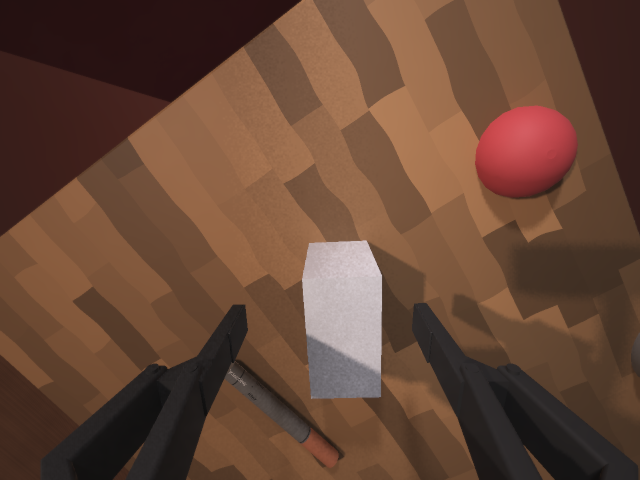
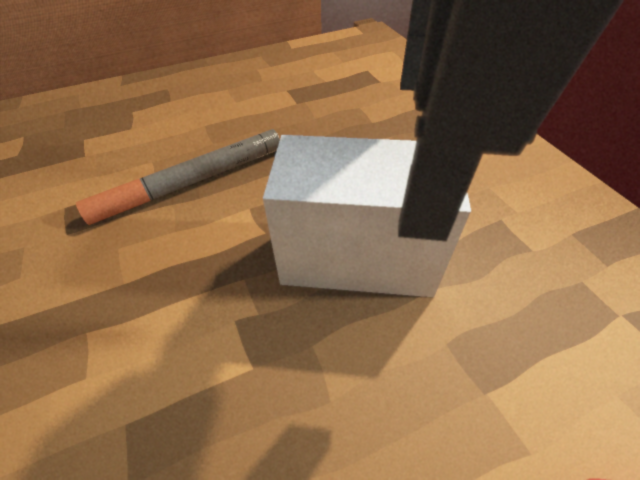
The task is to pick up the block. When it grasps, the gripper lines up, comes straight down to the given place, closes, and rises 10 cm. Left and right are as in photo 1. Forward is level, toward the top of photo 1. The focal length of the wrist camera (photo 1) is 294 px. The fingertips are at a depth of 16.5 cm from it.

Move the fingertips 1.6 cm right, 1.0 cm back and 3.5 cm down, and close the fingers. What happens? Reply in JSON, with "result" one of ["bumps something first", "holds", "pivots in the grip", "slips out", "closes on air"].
{"result": "holds"}

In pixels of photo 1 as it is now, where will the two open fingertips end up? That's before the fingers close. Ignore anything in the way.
[284, 302] and [420, 301]

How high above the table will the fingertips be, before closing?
4.1 cm

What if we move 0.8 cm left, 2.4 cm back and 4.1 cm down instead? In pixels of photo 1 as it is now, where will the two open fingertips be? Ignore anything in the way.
[253, 315] and [382, 314]

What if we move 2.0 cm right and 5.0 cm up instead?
[263, 386] and [499, 386]

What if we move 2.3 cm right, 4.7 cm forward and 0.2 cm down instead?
[284, 236] and [465, 234]
